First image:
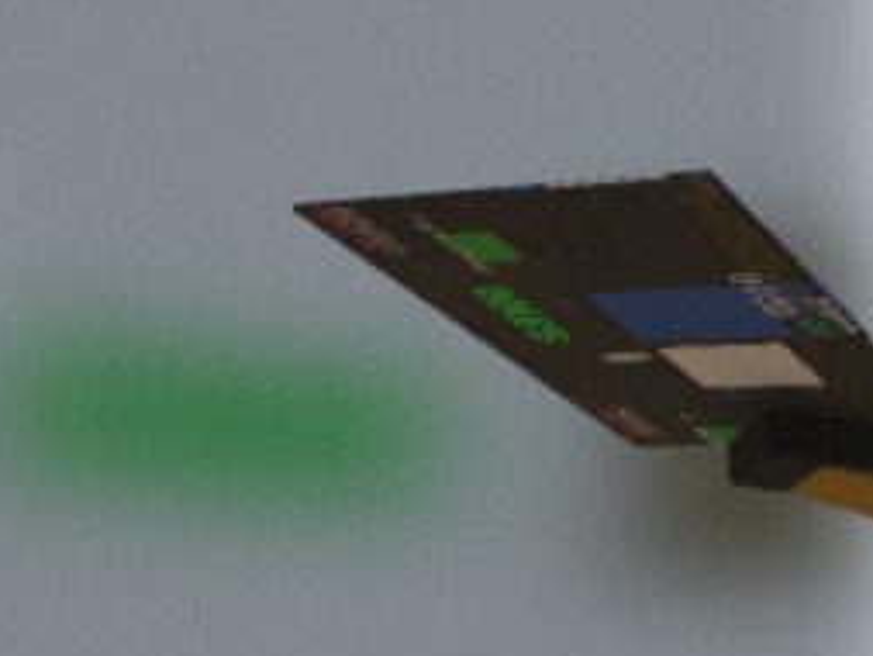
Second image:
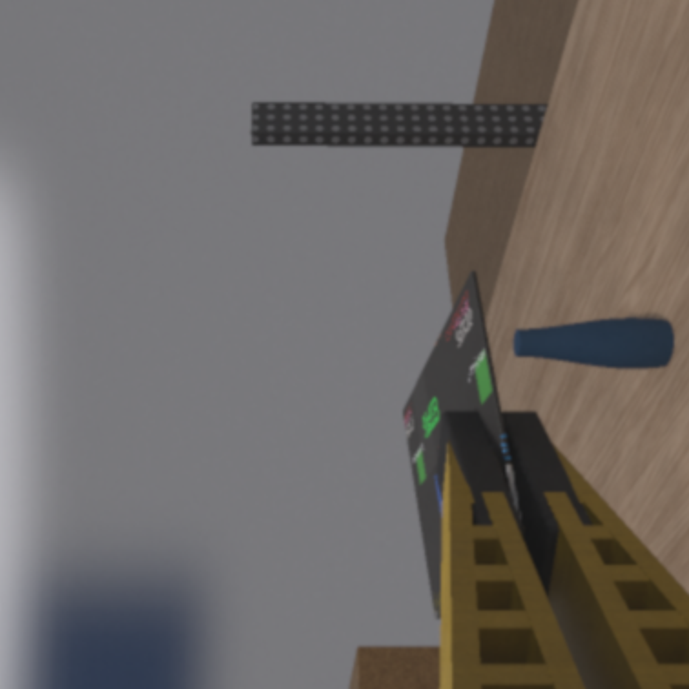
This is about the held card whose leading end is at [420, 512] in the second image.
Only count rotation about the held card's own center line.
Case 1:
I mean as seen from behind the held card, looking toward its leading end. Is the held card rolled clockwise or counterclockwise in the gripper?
counterclockwise

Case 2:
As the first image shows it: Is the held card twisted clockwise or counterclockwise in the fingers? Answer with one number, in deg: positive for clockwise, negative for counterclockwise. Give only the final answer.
7
